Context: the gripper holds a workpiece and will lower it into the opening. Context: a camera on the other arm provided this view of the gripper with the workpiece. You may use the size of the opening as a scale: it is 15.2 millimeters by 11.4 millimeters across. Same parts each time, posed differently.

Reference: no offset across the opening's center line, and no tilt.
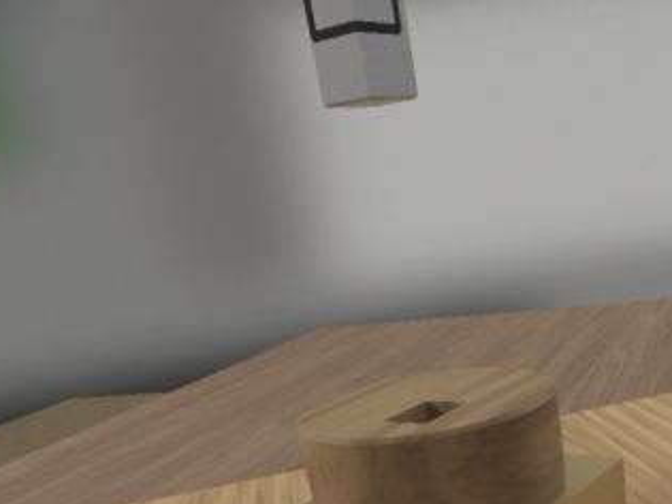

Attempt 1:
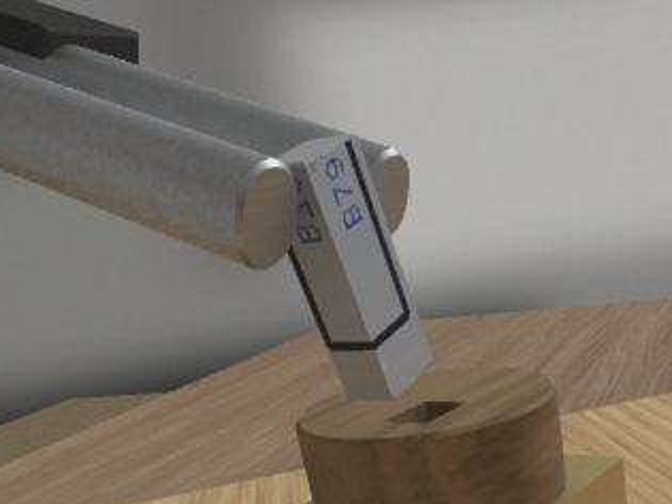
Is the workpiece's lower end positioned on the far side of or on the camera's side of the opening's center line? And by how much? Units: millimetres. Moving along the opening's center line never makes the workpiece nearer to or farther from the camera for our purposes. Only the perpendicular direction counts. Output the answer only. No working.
13.8 mm to the camera's side
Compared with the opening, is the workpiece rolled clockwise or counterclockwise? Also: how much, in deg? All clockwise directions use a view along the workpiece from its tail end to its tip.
3 deg counterclockwise
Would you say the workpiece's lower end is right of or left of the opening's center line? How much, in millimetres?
5.5 mm left
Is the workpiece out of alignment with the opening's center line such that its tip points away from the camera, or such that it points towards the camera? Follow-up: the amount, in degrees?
12 deg away
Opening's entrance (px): [425, 411]

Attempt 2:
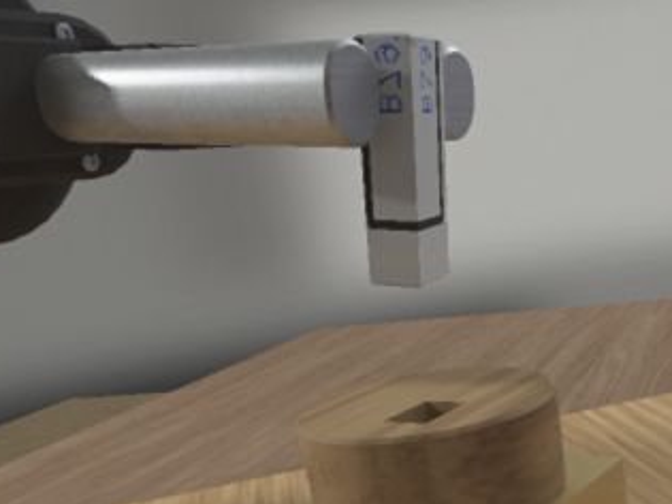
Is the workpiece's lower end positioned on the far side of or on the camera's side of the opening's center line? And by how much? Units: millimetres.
1.6 mm to the far side
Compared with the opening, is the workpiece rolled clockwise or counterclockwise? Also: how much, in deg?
14 deg counterclockwise
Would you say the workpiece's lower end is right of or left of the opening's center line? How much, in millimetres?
1.6 mm right
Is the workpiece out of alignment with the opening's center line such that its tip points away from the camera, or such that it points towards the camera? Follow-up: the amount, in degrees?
5 deg away
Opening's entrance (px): [425, 411]

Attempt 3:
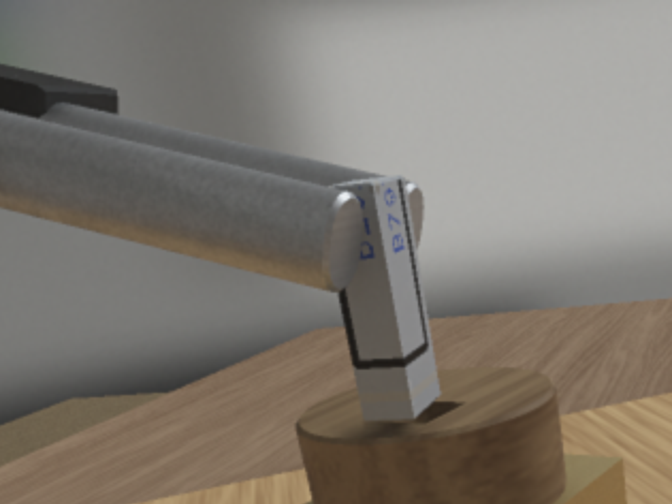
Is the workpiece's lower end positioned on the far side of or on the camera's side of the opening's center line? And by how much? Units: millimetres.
7.7 mm to the camera's side
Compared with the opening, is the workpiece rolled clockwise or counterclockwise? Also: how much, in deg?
16 deg counterclockwise
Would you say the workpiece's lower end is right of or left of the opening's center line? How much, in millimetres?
4.3 mm left
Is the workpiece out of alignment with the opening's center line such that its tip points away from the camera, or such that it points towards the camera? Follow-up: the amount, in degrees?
2 deg away
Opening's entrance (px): [425, 411]

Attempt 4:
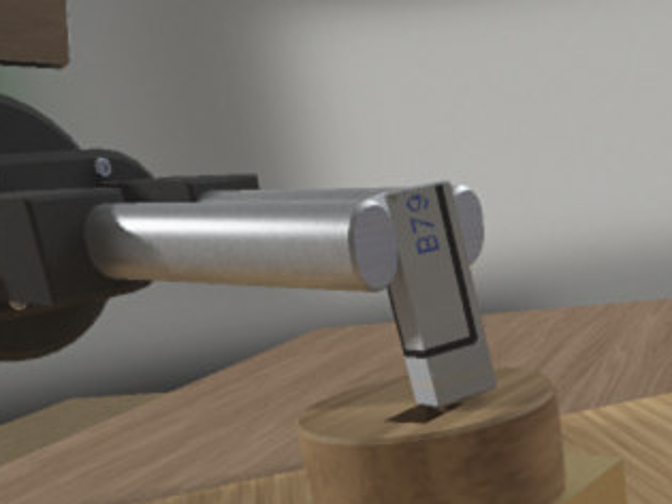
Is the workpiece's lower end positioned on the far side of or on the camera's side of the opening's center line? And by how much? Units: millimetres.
4.9 mm to the far side
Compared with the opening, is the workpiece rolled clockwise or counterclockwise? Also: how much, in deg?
26 deg clockwise
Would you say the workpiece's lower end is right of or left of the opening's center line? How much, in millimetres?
7.1 mm right
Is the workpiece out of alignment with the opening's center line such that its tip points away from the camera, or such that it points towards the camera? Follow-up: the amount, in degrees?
4 deg towards
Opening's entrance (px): [425, 411]

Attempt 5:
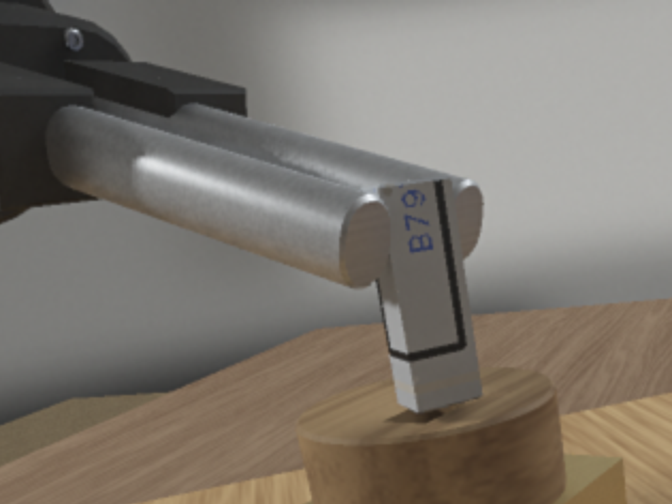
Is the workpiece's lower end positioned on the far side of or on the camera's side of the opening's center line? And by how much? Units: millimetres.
2.5 mm to the camera's side
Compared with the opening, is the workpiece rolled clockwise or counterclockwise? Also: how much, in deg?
30 deg clockwise
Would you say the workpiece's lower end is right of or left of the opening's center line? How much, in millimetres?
3.4 mm right
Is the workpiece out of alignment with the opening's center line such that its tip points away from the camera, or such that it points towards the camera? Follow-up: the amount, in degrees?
0 deg
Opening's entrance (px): [425, 411]

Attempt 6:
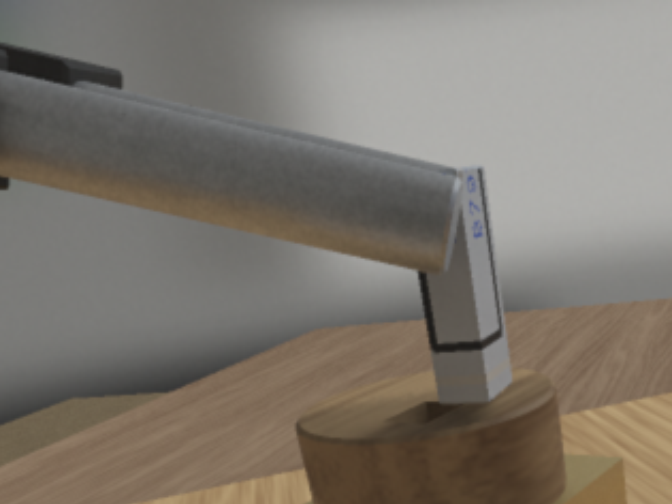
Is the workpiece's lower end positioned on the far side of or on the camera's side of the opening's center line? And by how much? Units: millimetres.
5.3 mm to the camera's side
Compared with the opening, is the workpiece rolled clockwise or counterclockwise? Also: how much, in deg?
14 deg counterclockwise
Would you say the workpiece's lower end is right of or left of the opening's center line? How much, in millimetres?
11.1 mm right
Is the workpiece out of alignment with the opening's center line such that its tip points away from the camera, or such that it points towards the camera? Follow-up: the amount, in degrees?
0 deg
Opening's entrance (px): [425, 411]

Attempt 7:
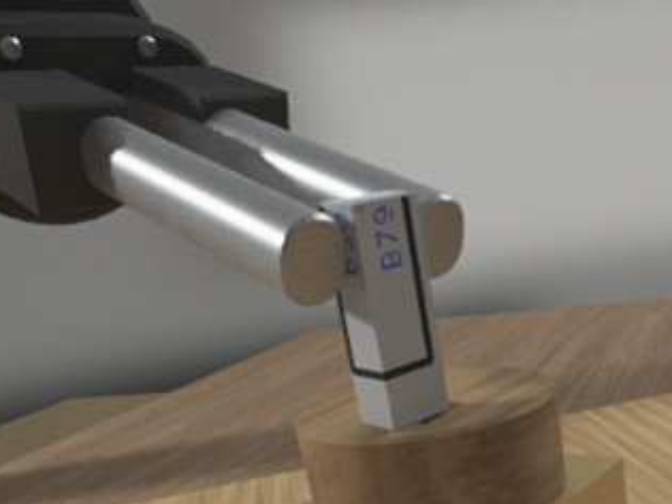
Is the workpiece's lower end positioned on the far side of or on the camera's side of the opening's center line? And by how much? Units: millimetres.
4.5 mm to the camera's side
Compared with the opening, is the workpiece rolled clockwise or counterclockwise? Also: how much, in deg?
14 deg clockwise
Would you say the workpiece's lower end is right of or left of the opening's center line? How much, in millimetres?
4.1 mm left
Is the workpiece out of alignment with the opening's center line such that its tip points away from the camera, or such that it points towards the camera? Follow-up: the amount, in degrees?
3 deg away
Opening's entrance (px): [425, 411]
